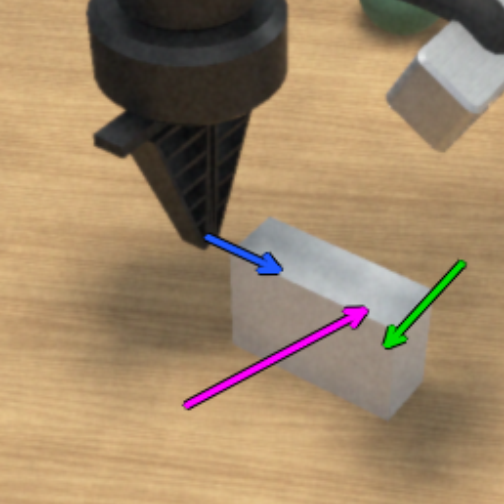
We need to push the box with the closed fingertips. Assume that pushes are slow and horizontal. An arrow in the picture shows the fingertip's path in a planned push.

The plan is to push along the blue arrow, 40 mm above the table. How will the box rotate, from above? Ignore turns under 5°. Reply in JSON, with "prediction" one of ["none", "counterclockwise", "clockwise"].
{"prediction": "none"}

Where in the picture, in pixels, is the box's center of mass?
[328, 318]

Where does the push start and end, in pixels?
From [207, 237] to [277, 269]
